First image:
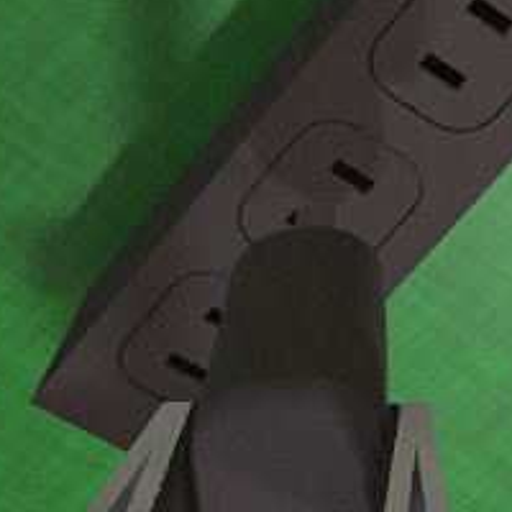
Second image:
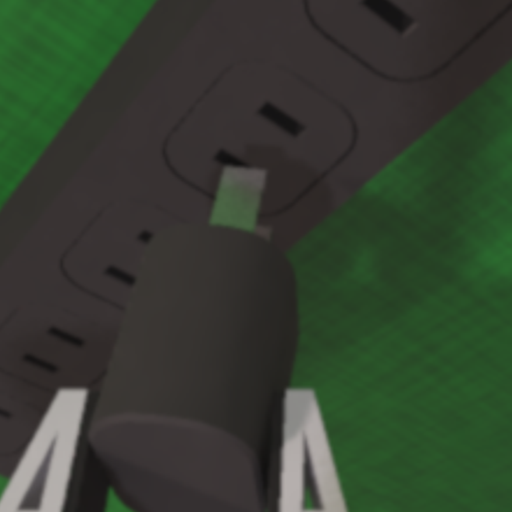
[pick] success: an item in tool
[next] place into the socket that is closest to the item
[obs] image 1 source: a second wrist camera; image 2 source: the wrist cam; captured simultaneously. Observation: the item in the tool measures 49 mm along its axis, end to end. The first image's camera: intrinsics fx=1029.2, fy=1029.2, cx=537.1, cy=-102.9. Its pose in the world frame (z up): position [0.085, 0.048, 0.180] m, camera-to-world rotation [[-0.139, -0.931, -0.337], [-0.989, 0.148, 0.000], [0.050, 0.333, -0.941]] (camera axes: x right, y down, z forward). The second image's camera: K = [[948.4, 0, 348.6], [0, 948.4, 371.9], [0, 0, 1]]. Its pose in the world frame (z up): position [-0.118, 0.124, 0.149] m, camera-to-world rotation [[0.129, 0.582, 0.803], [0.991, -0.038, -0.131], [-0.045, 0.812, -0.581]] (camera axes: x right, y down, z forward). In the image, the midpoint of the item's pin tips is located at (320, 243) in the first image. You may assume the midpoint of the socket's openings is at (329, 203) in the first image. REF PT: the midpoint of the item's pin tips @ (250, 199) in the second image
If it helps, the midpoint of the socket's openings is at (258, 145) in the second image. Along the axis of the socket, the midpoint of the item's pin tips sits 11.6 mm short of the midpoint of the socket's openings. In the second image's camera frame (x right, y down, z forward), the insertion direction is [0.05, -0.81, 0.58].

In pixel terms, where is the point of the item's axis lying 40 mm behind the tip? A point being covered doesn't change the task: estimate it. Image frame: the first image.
(297, 438)
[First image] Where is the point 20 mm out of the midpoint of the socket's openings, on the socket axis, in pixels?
(311, 283)
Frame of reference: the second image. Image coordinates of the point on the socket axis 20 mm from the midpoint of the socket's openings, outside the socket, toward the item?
(245, 235)
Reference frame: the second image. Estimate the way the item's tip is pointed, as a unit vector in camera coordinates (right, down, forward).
[0.13, -0.84, 0.53]
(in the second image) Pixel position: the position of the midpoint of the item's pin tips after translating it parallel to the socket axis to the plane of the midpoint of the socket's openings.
(257, 149)
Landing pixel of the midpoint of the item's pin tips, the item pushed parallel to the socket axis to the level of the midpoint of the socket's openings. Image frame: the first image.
(330, 199)
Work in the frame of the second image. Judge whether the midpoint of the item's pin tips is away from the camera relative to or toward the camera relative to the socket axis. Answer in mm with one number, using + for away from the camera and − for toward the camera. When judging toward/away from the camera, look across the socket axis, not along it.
+1
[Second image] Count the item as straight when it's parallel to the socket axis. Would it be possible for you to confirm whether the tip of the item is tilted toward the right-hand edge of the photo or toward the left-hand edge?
It is tilted toward the right-hand edge.
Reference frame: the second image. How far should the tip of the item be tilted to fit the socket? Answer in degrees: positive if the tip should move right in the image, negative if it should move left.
-4°
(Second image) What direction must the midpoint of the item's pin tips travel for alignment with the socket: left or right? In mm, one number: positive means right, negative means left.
0
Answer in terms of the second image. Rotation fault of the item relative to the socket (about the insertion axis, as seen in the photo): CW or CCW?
CCW
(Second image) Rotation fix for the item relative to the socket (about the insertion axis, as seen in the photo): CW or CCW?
CW
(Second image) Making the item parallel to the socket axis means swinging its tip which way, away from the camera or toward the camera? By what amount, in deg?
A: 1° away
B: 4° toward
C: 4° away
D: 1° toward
C
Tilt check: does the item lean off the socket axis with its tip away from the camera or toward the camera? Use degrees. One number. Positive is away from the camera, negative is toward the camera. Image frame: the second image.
-4
